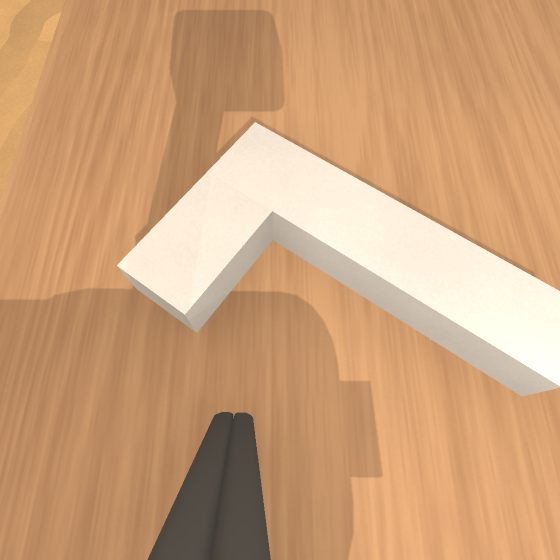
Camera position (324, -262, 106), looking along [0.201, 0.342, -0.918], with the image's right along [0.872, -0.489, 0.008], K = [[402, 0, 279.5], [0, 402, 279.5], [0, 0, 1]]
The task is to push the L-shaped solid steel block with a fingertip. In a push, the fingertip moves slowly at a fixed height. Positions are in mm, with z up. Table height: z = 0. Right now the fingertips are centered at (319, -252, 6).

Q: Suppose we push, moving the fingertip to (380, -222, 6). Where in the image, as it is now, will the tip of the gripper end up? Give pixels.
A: (376, 220)

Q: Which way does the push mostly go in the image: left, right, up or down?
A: up

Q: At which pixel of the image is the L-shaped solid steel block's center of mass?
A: (333, 250)

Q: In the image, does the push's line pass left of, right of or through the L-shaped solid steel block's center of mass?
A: Right of it

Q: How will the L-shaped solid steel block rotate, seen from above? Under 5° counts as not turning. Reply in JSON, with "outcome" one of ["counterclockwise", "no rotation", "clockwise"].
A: {"outcome": "counterclockwise"}
